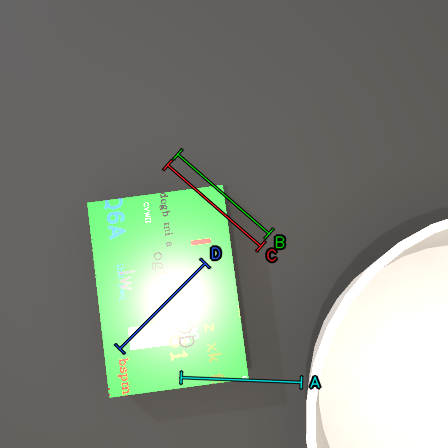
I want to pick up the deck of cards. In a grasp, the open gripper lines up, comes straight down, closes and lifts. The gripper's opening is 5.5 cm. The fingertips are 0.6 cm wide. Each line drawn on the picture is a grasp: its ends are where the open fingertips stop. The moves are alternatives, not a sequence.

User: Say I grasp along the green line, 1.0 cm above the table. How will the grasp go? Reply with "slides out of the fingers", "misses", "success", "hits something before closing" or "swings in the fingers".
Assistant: slides out of the fingers

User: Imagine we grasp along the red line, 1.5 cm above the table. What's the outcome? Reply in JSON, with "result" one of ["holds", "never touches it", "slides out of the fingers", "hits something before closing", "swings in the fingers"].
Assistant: {"result": "slides out of the fingers"}

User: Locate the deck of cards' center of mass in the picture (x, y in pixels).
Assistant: (169, 288)
